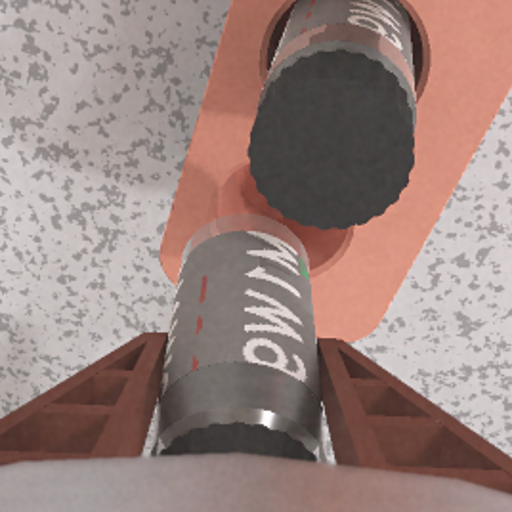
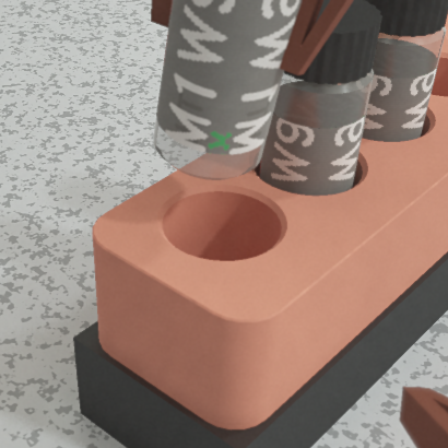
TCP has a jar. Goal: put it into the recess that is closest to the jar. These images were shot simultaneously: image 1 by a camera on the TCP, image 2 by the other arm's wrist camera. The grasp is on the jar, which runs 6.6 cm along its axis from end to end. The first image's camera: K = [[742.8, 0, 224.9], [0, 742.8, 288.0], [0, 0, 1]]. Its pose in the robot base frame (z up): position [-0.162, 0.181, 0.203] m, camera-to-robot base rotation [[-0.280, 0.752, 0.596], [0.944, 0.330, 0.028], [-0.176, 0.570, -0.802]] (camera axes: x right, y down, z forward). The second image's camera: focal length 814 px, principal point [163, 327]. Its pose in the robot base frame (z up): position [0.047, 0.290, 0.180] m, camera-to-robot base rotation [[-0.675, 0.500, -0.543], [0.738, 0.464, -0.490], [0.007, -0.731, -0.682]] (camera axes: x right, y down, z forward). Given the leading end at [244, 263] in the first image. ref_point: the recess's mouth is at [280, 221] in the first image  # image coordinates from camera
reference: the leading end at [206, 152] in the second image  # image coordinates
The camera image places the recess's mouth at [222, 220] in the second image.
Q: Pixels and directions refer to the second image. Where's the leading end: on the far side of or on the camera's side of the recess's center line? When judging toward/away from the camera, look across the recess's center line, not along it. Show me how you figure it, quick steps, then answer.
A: The second image: leading end at [206, 152], recess at [222, 220]
The first image: leading end at [244, 263], recess at [280, 221]
Let g be the gap along the axis, d the offset away from the second image's camera, and s the offset to the right in the second image
s ≈ -4.6 mm
In the second image it looks 15.2 mm out along the axis: 0.82 g + 0.58 d + 0.01 s = 15.2
In the first image it looks 9.6 mm out along the axis: 0.51 g - 0.74 d - 0.44 s = 9.6
Solving: g = 17.4 mm, d = 1.7 mm
Answer: Far side

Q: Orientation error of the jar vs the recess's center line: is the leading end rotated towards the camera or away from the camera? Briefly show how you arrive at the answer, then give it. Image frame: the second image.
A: If it were straight, the jar would be seen about 59° from end-on
It's seen about 57° from end-on
Its tail end leans 59 - 57 = 2° towards the camera, so its leading end points away from the camera
Answer: Away

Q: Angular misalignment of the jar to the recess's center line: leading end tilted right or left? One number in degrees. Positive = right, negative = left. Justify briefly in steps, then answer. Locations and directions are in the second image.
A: Leading end at [206, 152]
30 mm back along its center line: [231, 27]
If it were straight, that would be at [212, 22]
The difference has a component of 18.9 px right
At about 4.95 px/mm, that's 18.9 / 4.95 = 3.8 mm
Its tail end leans asin(3.8 / 30) = 7° that way, so its leading end points left
Answer: -7

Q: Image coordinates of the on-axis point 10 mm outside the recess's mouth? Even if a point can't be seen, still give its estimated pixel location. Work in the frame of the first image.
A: [274, 246]

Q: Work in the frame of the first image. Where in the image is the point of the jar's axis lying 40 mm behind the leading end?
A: [240, 408]

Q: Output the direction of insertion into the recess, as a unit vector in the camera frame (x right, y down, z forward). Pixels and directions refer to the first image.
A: [0.18, -0.57, 0.80]

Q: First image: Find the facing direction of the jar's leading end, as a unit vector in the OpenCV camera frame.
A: [0.04, -0.58, 0.81]

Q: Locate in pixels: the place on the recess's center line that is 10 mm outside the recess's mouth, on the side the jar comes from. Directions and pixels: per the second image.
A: [224, 185]

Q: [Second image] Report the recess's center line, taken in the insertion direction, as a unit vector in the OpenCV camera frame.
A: [-0.01, 0.73, 0.68]

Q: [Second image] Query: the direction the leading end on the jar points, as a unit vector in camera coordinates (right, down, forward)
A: [-0.13, 0.68, 0.72]

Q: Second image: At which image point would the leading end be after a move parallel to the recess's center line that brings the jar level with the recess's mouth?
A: [203, 215]

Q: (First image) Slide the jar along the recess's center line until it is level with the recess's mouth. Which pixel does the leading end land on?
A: [257, 219]

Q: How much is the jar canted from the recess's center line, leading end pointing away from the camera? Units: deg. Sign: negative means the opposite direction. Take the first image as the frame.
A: +1
